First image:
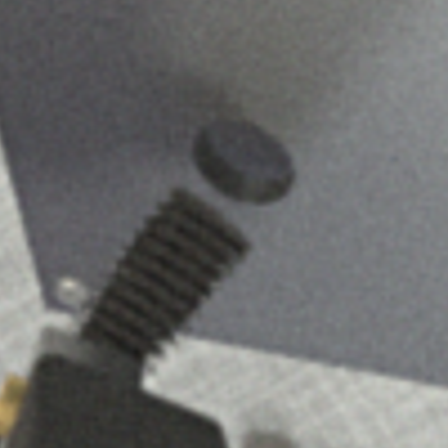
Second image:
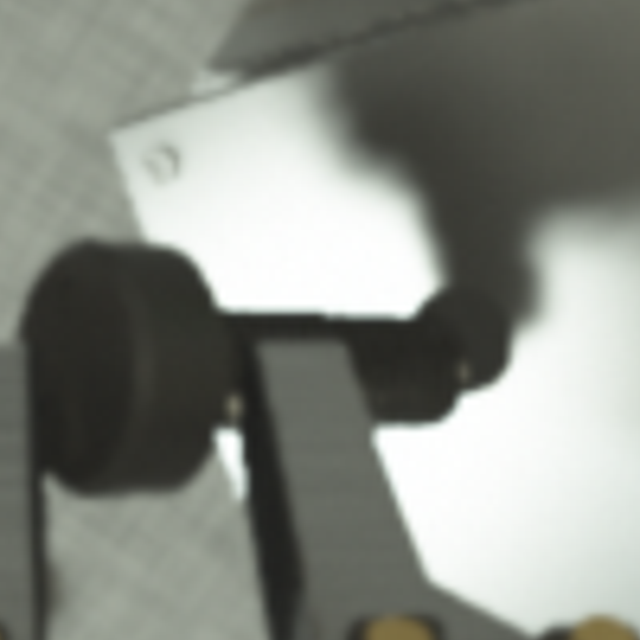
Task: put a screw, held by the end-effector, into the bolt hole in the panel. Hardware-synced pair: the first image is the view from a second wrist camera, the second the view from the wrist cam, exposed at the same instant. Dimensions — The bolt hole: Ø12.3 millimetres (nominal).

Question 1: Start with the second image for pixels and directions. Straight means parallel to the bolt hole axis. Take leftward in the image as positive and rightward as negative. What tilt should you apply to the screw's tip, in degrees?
33°

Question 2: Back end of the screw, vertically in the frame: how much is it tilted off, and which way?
11°, up

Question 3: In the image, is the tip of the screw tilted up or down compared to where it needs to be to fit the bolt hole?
down

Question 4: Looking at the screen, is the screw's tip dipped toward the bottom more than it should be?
Yes
